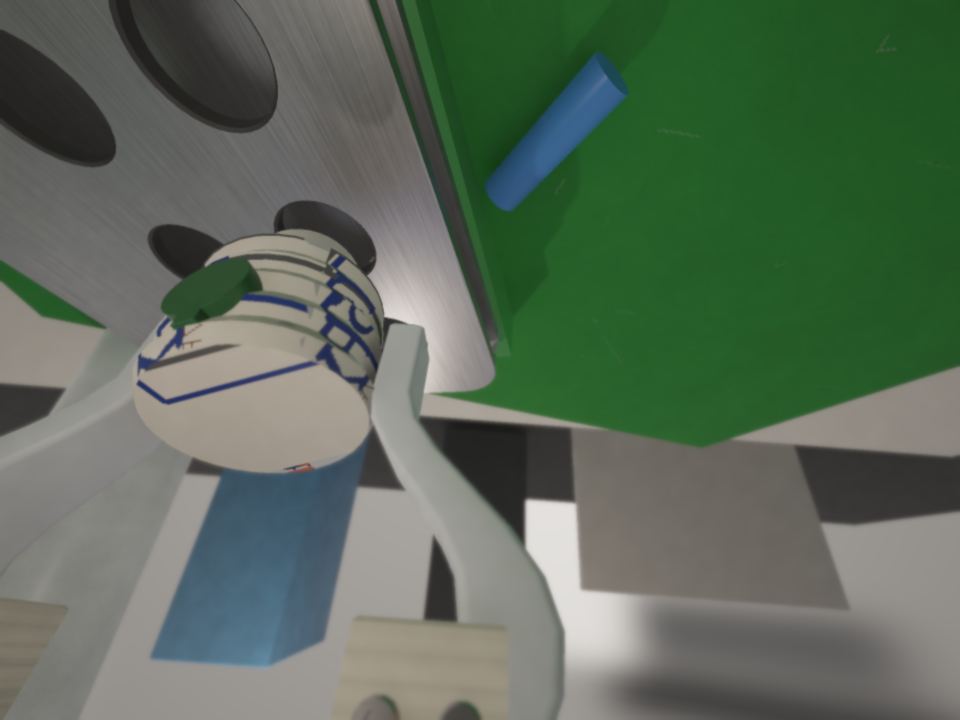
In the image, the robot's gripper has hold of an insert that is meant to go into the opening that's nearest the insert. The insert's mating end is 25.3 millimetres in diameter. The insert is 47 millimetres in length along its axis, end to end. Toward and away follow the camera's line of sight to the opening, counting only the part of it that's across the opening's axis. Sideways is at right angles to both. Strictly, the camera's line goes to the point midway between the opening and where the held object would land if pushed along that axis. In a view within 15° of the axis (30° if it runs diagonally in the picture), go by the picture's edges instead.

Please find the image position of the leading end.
[310, 273]
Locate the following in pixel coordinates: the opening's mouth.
[326, 245]
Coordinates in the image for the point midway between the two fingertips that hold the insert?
[305, 332]
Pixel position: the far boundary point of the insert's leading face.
[295, 306]
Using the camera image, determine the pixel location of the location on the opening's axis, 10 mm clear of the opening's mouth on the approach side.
[316, 267]
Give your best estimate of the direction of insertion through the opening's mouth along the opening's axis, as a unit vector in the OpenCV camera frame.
[0.08, -0.82, 0.56]
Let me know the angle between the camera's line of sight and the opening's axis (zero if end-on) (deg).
46°
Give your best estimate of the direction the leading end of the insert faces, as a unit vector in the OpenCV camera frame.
[-0.13, -0.70, 0.70]
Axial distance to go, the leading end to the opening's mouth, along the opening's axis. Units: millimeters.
20.5 mm
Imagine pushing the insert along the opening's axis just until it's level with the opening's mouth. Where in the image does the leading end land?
[333, 223]
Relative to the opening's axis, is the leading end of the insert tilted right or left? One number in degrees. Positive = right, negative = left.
-4
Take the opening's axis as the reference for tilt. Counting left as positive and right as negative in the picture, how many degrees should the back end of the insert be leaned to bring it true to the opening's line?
4°
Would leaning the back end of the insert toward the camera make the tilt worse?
Yes
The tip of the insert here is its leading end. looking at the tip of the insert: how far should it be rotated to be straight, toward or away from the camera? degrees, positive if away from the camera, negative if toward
-16°
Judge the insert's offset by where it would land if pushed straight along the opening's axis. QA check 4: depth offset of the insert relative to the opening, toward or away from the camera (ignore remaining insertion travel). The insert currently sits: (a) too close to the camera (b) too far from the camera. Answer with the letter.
a
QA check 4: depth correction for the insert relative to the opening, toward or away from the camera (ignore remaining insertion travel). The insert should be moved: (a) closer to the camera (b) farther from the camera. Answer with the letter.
b
